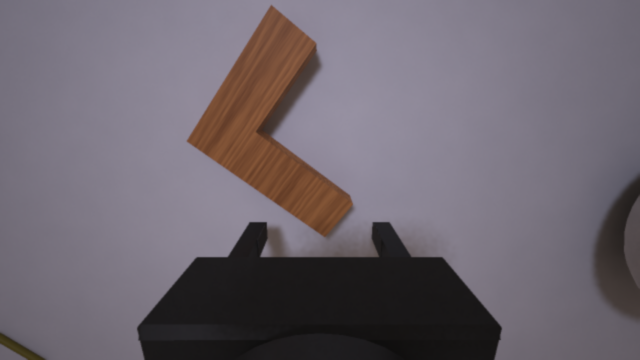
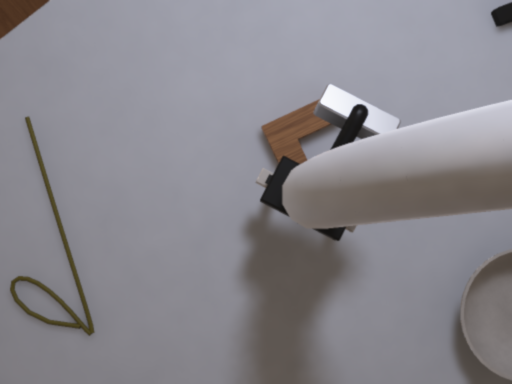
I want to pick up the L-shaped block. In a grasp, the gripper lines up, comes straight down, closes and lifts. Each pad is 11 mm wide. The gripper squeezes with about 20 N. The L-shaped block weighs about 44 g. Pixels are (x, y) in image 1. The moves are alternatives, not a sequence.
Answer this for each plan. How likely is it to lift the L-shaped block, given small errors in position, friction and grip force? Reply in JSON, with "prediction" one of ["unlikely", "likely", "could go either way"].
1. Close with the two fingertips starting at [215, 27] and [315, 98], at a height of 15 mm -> {"prediction": "could go either way"}
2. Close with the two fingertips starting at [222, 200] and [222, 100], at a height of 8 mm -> {"prediction": "unlikely"}
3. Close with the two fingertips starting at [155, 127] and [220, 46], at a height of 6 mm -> {"prediction": "unlikely"}
